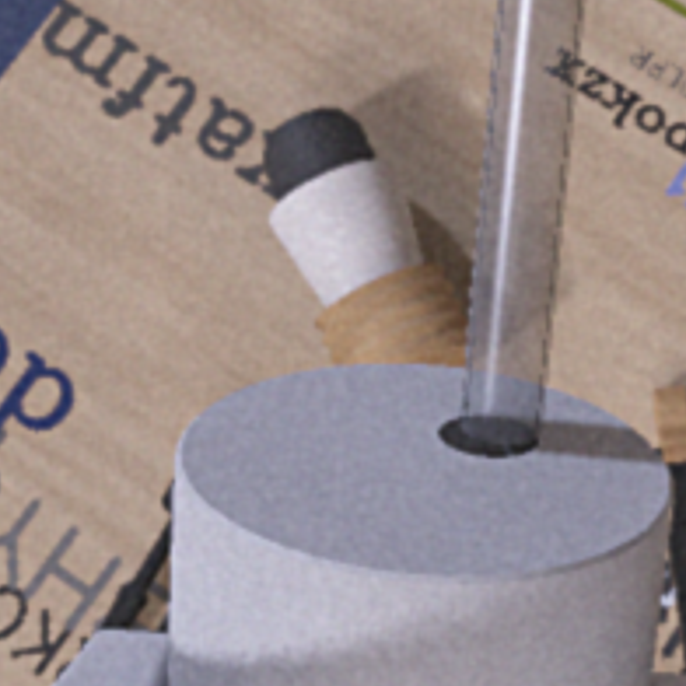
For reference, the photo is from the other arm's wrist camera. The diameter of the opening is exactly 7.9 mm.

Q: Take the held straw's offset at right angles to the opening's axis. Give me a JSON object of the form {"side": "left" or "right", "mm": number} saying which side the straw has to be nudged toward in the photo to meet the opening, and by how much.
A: {"side": "left", "mm": 0.9}
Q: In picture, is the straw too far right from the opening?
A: Yes
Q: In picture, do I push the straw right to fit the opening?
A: No
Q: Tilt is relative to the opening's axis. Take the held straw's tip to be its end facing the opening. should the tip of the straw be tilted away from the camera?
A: yes
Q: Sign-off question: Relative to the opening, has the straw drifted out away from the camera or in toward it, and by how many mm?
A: Out away from the camera, 1.1 mm
